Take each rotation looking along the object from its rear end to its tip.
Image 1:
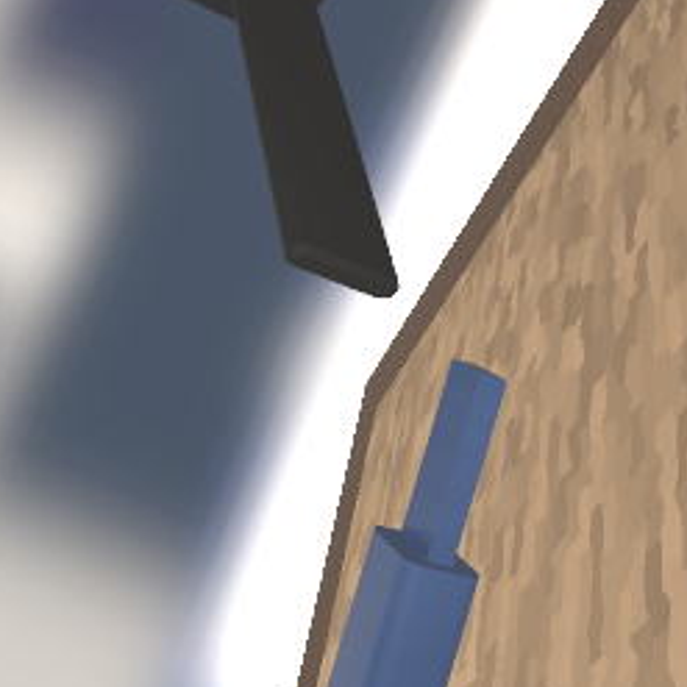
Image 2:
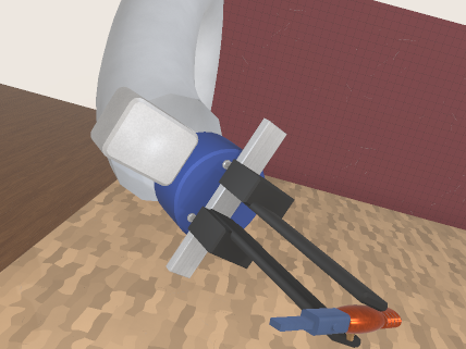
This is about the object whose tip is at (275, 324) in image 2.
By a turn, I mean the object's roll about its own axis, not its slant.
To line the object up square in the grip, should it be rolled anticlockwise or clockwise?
Anticlockwise
